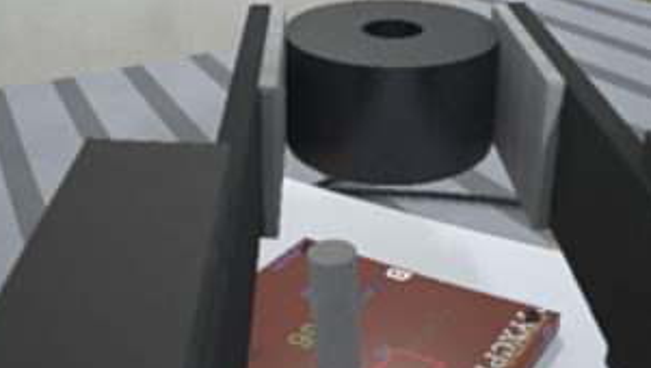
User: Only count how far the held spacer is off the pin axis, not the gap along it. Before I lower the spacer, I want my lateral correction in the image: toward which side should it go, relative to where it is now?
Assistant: The left.
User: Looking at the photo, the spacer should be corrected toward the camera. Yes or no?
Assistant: No
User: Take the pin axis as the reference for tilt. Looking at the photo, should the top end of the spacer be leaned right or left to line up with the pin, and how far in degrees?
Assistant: Left, 3°
